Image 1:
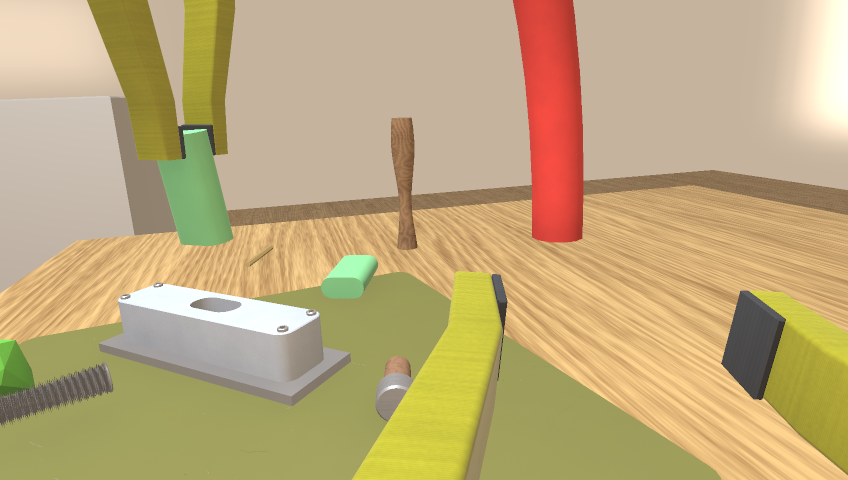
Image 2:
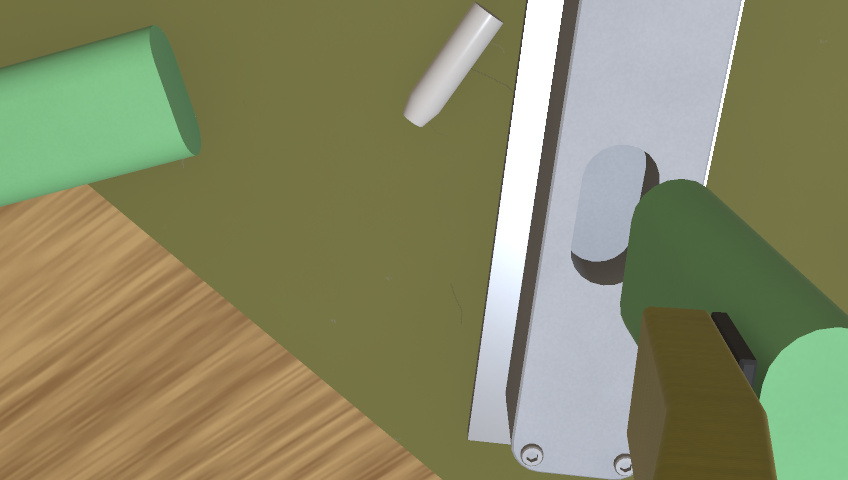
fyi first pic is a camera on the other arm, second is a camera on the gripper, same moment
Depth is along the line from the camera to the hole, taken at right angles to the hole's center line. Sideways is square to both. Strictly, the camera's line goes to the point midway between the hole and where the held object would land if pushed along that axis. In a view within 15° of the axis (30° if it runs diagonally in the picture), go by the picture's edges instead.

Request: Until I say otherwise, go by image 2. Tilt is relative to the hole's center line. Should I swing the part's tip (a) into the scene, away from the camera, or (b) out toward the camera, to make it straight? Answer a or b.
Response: a
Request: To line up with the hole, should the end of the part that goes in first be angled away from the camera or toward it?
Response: away
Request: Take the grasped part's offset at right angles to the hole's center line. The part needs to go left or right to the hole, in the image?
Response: Left
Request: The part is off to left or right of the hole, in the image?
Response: Right
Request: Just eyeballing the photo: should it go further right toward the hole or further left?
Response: It should go further left.
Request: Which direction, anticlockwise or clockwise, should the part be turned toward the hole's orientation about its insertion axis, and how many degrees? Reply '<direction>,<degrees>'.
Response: clockwise,3
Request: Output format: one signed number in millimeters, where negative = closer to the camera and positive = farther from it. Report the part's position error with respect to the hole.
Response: -1.4
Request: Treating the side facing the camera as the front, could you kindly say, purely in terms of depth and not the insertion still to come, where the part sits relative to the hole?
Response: In front of it
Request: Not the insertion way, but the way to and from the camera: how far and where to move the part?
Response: 1.4 mm farther from the camera
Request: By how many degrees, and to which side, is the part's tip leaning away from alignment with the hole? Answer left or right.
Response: 4 degrees, left
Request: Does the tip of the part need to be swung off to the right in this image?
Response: Yes.
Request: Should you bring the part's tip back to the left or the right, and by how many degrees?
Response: The right, 4°
